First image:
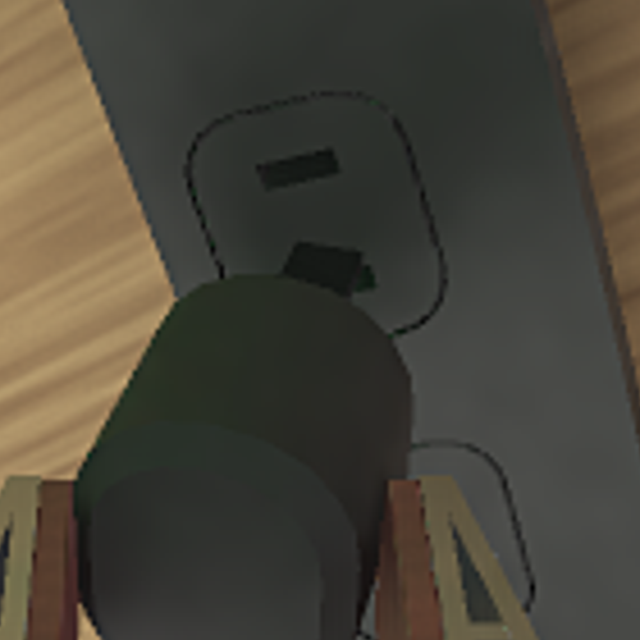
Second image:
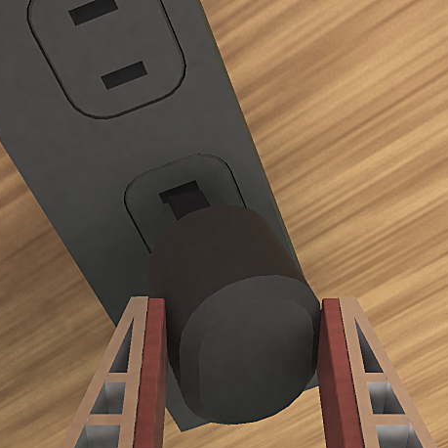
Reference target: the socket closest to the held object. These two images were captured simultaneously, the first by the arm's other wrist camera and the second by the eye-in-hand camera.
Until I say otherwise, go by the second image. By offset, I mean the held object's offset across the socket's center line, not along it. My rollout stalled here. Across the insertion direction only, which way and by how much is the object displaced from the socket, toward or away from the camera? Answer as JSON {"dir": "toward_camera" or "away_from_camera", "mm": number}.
{"dir": "toward_camera", "mm": 4}
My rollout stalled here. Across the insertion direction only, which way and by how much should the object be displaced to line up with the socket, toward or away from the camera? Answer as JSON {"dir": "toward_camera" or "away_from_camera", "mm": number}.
{"dir": "away_from_camera", "mm": 4}
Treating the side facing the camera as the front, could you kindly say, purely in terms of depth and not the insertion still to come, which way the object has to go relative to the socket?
Toward the back
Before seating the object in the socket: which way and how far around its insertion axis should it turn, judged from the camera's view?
counterclockwise 19°
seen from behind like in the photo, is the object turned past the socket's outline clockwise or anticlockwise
clockwise
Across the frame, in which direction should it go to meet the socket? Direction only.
right
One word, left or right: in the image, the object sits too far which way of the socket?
left
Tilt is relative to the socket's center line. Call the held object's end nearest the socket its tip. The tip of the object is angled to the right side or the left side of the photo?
It is angled to the left side.
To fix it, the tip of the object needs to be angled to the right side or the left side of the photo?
It needs to be angled to the right side.
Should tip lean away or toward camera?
toward
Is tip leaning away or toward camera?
away
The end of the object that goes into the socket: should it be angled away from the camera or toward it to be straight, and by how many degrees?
Toward the camera, 3°
